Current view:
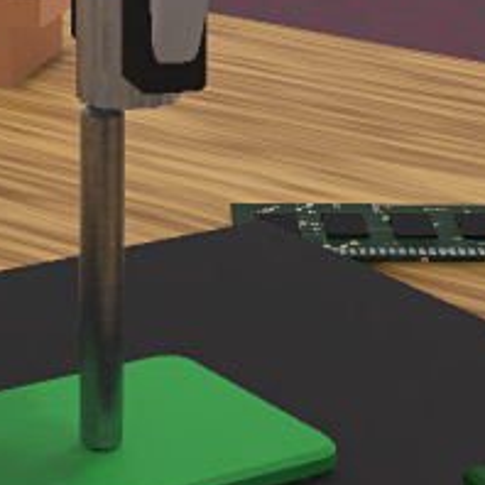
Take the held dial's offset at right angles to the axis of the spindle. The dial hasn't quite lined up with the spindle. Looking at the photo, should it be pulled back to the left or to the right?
It should be pulled back to the left.
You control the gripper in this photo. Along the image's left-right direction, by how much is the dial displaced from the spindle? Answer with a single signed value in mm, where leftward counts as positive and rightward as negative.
-3 mm
